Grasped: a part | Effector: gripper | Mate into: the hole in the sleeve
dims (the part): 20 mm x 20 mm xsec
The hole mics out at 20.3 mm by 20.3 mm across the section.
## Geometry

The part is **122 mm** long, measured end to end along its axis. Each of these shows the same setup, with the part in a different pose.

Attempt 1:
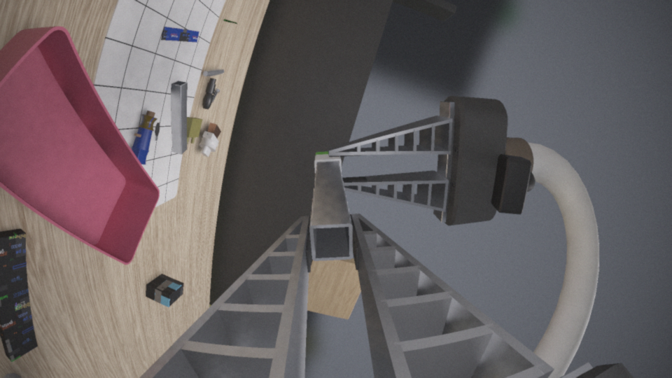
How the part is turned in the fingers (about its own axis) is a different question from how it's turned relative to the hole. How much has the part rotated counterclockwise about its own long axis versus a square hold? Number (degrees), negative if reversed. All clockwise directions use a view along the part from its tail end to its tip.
0

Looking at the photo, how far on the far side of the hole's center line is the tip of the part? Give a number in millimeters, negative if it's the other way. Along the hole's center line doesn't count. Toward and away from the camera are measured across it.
0

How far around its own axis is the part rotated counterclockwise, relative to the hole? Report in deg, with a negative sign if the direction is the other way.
0

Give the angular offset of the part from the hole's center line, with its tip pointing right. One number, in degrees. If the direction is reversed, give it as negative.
0

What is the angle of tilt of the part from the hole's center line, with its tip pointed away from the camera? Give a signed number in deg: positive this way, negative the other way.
0

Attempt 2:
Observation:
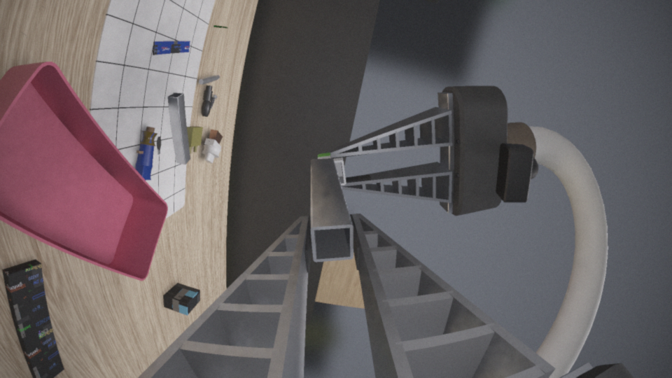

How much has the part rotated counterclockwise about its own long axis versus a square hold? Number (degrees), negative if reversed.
0

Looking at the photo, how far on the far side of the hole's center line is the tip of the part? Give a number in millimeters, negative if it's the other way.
-6

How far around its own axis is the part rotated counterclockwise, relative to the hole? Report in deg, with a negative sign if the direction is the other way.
-5

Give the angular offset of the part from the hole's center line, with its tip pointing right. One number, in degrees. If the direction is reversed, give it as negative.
-2

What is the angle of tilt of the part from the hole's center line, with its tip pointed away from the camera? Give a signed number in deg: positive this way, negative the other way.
0

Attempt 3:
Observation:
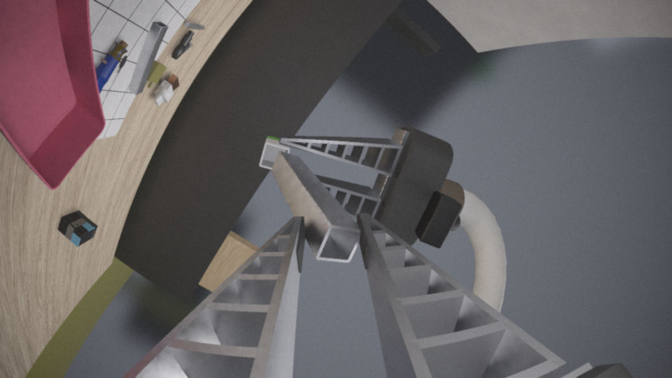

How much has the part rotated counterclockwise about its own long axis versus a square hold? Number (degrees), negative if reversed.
-26

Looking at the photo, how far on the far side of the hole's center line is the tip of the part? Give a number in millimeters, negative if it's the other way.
+1

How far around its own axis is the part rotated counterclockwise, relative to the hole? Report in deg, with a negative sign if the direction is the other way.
-3

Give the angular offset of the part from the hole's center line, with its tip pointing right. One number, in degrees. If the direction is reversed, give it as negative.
-11

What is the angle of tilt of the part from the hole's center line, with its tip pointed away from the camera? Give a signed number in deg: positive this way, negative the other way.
-2

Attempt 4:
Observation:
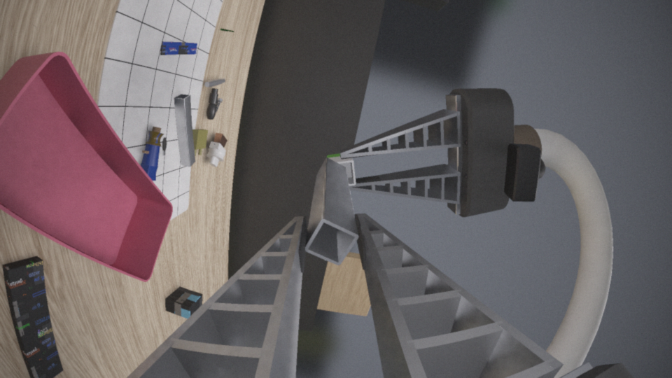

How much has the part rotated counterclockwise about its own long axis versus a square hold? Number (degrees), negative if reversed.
-31

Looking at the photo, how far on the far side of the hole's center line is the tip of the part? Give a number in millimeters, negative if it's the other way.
-4

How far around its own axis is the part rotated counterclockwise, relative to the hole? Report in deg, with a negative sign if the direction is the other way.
-35

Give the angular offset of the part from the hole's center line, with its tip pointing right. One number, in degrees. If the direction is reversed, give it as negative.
+1

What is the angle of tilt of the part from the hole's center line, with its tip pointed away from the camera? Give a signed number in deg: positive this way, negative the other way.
0
